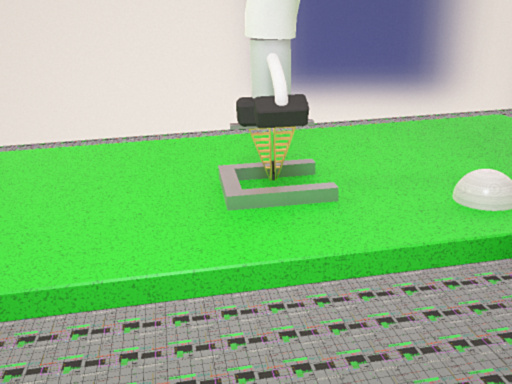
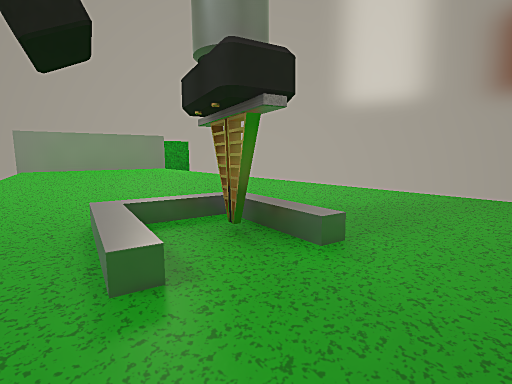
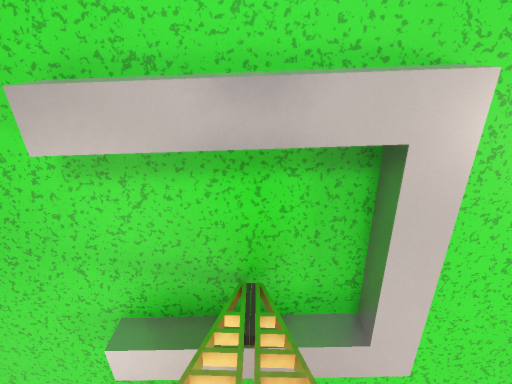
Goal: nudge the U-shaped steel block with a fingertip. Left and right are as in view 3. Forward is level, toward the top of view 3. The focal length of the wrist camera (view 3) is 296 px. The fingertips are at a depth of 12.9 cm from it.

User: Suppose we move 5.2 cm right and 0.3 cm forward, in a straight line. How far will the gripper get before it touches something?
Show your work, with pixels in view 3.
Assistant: Path of the gripper's tip: (251, 287) to (372, 281)
Height above the table: 0.4 cm to 0.4 cm
After 4.0 cm, a finger hits the U-shaped steel block at (379, 301).
Answer: About 4.0 cm
